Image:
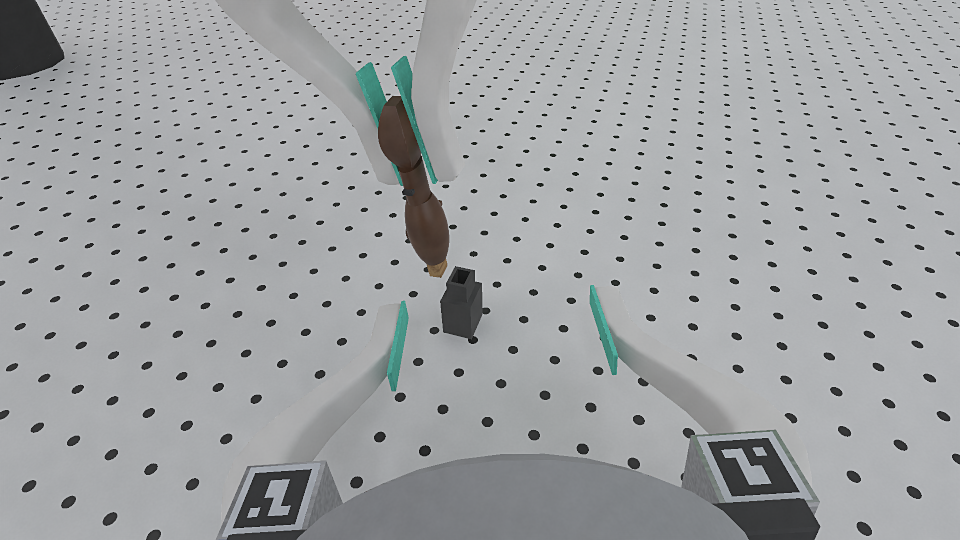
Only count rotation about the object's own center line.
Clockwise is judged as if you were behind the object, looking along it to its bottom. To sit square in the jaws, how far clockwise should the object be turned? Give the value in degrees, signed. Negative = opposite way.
-1
